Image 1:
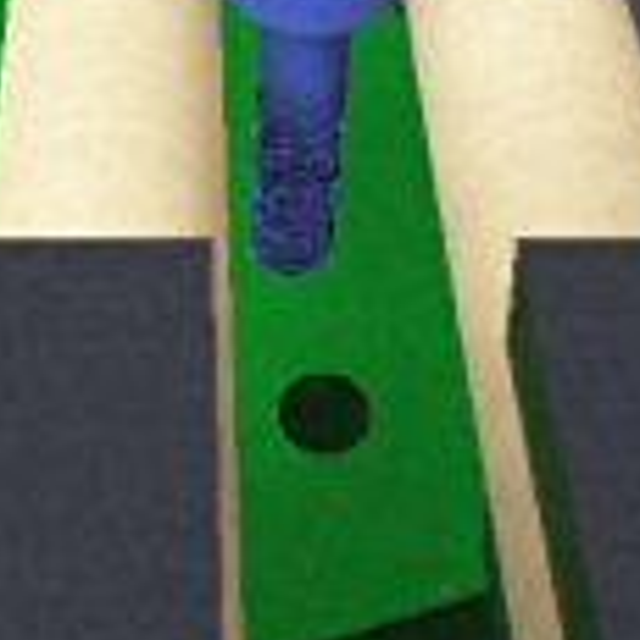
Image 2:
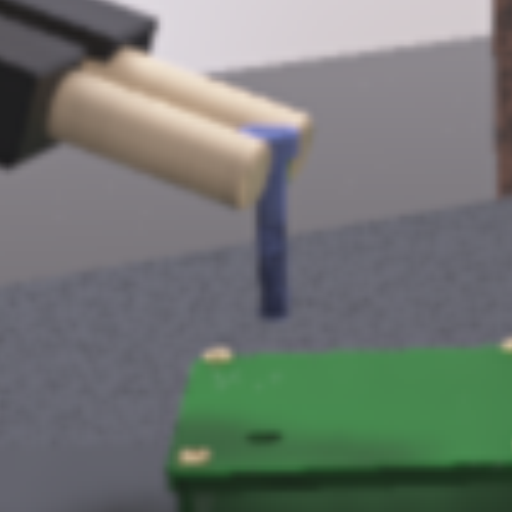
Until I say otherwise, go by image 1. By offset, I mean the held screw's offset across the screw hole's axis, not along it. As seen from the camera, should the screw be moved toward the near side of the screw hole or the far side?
near

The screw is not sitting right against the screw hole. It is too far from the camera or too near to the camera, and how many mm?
Too far from the camera, by 1 mm.

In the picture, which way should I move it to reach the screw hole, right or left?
right
